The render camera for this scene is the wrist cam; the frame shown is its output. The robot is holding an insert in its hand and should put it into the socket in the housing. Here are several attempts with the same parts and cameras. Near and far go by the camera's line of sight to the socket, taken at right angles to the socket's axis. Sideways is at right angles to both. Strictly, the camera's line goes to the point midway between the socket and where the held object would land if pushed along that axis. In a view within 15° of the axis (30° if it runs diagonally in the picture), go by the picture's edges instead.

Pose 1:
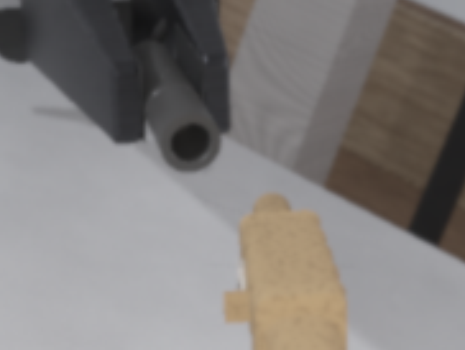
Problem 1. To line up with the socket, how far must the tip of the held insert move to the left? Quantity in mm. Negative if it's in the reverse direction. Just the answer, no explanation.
6.1
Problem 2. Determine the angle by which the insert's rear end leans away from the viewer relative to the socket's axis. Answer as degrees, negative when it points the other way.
-8
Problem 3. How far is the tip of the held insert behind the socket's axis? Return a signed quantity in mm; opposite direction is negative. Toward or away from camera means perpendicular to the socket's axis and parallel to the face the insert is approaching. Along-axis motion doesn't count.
9.5
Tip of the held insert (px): (271, 209)
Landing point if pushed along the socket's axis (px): (245, 168)
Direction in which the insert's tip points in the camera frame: [-0.08, -0.22, 0.97]

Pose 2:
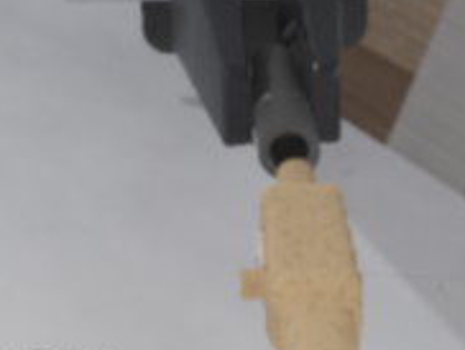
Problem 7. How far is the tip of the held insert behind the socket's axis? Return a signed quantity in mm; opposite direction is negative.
-1.8
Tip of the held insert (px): (295, 176)
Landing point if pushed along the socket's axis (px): (289, 142)
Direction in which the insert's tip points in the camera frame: [-0.03, -0.30, 0.95]

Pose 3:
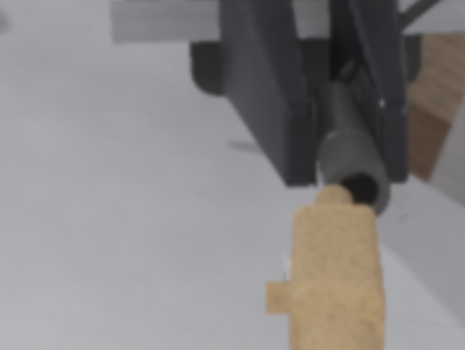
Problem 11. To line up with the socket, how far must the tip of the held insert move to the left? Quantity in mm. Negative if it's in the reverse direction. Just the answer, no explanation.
-4.4
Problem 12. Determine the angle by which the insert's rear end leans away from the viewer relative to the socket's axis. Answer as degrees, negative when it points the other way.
-2
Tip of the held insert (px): (333, 202)
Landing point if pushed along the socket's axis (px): (331, 193)
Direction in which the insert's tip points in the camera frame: [0.05, -0.24, 0.97]

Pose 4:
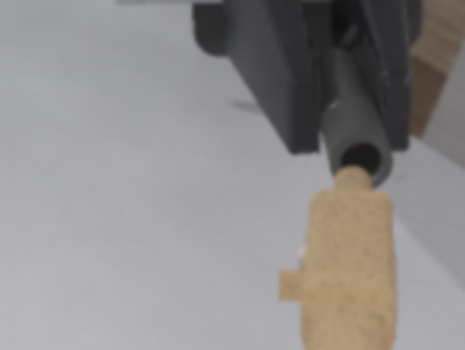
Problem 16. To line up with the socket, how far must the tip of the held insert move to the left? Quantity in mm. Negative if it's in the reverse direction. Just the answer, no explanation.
-2.4
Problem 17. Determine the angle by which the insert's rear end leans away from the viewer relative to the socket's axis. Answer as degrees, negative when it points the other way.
-3
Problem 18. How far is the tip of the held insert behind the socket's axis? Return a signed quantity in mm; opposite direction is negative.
-0.8
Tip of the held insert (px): (352, 184)
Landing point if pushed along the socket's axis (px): (346, 162)
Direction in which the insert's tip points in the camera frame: [0.09, -0.28, 0.96]
